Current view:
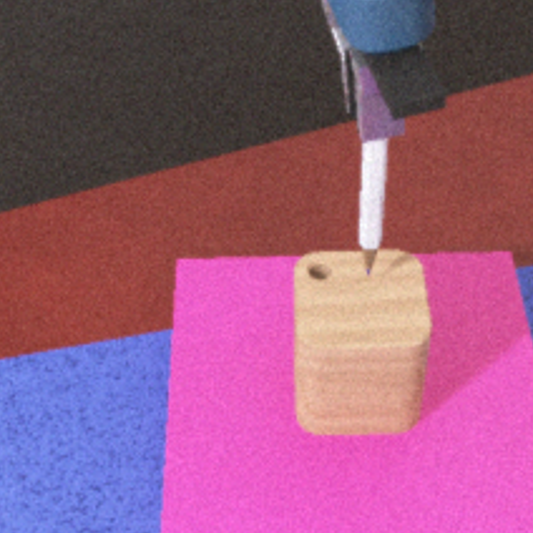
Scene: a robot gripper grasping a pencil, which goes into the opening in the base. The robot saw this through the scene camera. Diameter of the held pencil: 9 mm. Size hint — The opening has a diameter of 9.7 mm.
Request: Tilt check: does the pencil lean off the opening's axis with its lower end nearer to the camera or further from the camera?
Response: further

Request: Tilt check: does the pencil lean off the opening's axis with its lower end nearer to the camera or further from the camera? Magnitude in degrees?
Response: 2° further

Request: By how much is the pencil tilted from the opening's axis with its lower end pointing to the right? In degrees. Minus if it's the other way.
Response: 1

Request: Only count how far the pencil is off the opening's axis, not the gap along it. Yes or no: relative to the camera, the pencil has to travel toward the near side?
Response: No

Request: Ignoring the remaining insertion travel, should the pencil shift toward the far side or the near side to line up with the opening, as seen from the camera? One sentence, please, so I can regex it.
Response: It should shift toward the far side.

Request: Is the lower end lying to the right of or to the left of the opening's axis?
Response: right
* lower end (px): (368, 274)
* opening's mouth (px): (320, 270)
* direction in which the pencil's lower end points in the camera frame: [0.03, 0.65, 0.76]
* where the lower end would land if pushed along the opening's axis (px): (367, 286)
